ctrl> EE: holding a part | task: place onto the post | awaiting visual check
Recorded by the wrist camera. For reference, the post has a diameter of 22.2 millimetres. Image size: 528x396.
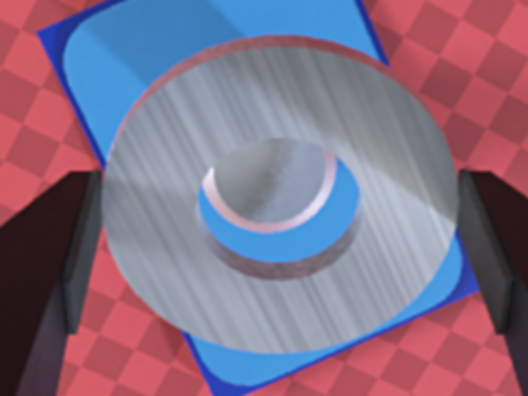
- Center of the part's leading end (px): (278, 194)
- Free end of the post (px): (269, 169)
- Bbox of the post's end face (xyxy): [212, 113, 325, 223]
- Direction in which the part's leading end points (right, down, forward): [0.00, -0.43, 0.90]
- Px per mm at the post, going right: 6.2
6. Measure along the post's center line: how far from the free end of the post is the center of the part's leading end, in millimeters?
Can't tell exactly when looking along the axis: about 2 to 19 mm. A side view would settle it.
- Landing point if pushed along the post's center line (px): (269, 170)
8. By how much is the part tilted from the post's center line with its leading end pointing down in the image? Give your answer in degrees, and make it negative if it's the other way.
-16.6
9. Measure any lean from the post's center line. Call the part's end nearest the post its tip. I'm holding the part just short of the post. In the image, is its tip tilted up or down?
Up
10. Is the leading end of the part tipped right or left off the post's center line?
Right
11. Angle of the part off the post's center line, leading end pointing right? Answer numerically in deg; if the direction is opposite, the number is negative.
3.1
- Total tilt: 17.0 deg
